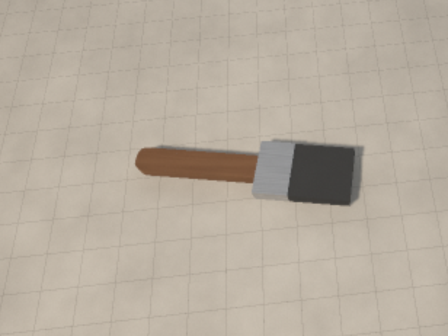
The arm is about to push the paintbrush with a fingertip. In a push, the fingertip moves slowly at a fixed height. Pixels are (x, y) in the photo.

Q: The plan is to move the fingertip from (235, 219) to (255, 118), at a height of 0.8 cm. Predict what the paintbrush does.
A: It slides, and turns clockwise by about 35° (seen from above).
